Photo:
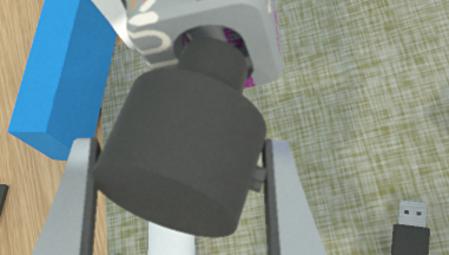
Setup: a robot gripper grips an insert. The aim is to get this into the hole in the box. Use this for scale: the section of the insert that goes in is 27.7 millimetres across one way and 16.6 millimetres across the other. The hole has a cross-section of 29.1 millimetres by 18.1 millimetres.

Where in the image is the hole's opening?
(214, 59)

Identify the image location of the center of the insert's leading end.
(214, 70)

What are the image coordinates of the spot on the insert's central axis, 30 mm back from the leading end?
(175, 173)

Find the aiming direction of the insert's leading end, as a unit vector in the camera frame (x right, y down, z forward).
[0.33, -0.86, 0.40]

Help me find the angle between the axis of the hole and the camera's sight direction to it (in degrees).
55.7°

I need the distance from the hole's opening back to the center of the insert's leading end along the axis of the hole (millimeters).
3.6 mm

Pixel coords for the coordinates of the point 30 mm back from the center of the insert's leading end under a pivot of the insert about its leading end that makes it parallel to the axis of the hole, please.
(219, 180)

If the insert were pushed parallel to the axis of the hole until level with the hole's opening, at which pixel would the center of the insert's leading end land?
(214, 59)

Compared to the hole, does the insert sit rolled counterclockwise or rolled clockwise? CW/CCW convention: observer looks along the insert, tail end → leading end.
clockwise

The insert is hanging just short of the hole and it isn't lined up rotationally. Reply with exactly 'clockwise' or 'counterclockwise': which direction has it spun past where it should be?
clockwise

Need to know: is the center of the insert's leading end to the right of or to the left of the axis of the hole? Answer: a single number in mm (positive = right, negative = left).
0.0

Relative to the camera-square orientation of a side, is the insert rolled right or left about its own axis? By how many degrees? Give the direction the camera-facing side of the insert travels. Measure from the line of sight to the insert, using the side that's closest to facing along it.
left, 8.3°

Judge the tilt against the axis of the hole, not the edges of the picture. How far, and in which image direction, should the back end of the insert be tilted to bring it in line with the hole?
20.0° to the right

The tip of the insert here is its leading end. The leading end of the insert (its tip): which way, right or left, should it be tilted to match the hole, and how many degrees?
Left, 20.0°

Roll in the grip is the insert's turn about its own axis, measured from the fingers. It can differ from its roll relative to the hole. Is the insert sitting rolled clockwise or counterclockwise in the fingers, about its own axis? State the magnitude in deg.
0.0°
